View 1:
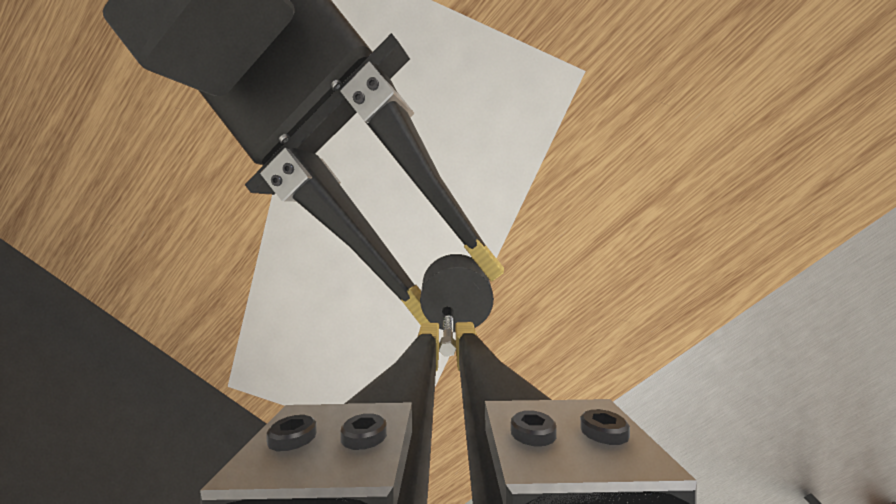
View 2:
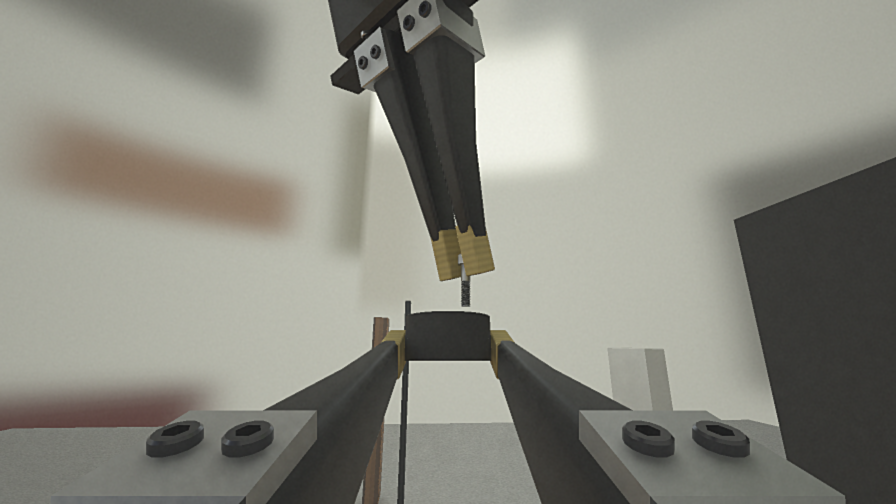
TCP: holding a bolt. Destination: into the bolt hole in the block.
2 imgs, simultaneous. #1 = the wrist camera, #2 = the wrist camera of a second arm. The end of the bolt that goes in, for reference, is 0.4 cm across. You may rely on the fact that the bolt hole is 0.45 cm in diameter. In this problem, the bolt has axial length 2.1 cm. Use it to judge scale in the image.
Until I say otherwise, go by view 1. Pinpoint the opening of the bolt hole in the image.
(447, 311)
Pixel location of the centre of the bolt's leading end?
(448, 319)
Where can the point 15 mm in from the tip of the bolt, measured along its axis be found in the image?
(447, 340)
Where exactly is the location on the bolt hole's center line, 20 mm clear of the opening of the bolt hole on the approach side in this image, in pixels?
(447, 339)
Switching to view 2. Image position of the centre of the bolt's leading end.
(465, 306)
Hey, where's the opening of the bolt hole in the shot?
(464, 317)
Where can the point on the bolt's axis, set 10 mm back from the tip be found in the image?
(465, 281)
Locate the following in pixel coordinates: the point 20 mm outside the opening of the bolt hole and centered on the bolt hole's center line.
(464, 267)
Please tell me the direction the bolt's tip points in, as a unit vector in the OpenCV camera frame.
[-0.02, 0.96, -0.29]
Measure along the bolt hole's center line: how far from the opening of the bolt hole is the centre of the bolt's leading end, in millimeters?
4.3 mm
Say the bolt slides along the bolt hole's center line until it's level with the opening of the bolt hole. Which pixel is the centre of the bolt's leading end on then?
(465, 317)
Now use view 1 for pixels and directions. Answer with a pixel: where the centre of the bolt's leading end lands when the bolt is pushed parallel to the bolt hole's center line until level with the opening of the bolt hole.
(448, 314)
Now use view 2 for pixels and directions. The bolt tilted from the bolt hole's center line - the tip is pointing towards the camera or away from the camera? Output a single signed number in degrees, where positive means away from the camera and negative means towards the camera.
+1
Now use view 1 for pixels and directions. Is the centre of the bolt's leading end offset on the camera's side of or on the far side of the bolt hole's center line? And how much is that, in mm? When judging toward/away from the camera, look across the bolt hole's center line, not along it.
1.1 mm to the far side
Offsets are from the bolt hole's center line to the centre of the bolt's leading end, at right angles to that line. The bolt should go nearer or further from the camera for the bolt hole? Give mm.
Nearer, 1.1 mm.
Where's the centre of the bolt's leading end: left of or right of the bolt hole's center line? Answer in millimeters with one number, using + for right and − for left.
+0.4
